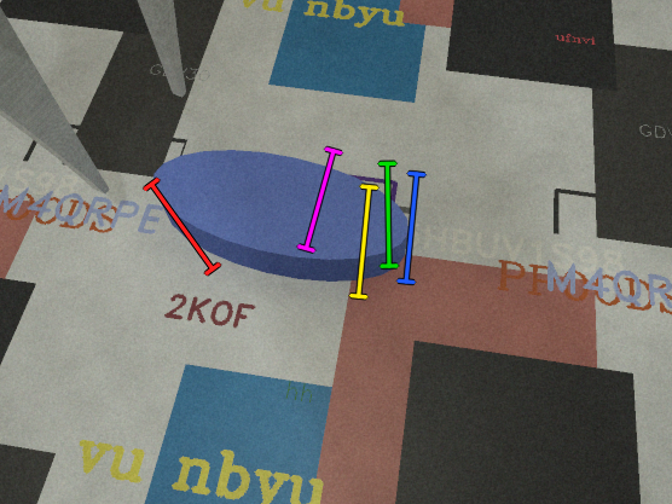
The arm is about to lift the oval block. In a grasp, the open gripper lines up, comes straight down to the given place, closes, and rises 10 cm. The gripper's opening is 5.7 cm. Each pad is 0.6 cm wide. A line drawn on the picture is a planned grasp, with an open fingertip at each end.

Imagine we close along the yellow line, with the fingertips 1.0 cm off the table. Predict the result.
It's held firmly, and lifts cleanly.
